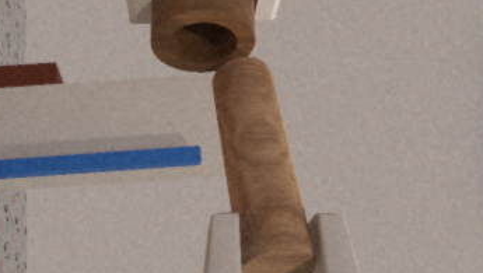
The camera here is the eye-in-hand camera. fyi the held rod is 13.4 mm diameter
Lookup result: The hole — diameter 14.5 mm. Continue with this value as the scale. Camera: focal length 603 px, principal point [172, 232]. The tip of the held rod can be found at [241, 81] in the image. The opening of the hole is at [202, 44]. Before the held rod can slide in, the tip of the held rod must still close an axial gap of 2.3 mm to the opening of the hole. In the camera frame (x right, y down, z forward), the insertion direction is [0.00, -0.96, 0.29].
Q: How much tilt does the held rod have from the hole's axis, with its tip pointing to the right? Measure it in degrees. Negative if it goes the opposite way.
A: -5.6
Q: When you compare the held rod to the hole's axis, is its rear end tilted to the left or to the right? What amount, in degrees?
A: 5.6° right
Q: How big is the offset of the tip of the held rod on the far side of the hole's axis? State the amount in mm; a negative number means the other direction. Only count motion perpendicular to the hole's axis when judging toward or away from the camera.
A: +11
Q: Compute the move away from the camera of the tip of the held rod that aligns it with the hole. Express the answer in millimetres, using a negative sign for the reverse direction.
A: -11
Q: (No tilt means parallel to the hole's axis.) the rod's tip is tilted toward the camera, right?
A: no
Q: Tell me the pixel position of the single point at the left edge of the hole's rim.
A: [168, 45]
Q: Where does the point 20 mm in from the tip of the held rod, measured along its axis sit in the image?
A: [254, 146]
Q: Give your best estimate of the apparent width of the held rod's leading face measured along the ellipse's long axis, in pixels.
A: 60
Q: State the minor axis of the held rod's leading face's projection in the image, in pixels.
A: 45
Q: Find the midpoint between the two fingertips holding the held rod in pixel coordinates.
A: [273, 220]
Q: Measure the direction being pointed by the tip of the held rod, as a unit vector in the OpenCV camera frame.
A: [-0.06, -0.81, 0.58]
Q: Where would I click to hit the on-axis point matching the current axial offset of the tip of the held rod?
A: [202, 53]
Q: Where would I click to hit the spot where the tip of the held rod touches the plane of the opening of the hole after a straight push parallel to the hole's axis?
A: [241, 71]
